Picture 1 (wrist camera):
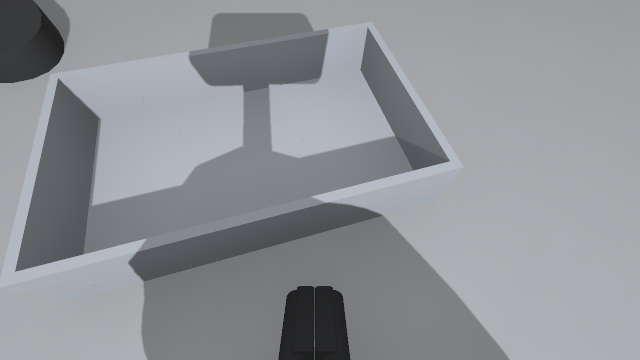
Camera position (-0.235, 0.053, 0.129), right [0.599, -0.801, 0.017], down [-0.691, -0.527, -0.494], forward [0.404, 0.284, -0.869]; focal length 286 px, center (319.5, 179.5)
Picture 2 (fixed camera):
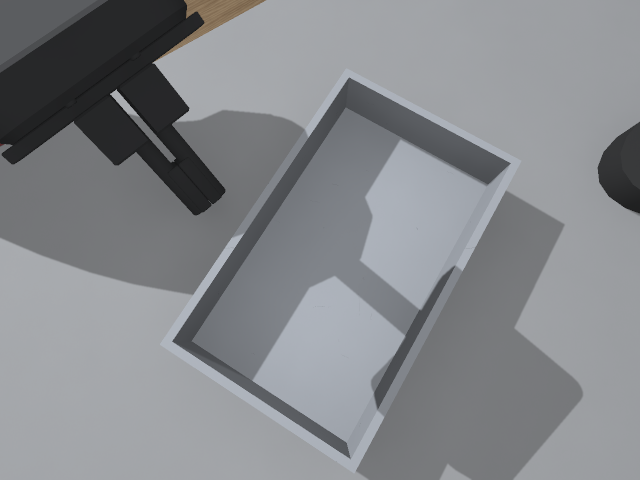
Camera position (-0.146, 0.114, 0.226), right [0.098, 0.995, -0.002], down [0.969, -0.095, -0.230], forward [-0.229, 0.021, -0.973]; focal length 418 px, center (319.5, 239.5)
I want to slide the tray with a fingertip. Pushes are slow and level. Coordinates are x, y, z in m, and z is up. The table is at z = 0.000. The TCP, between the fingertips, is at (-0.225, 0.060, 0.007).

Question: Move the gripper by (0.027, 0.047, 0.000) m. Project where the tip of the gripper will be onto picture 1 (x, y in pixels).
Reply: (270, 191)

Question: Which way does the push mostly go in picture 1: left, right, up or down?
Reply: up

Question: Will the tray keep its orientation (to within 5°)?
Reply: Yes.

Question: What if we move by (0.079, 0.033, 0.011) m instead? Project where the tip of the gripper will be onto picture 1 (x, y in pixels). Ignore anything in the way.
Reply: (357, 123)

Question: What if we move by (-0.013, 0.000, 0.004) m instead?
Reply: (292, 333)
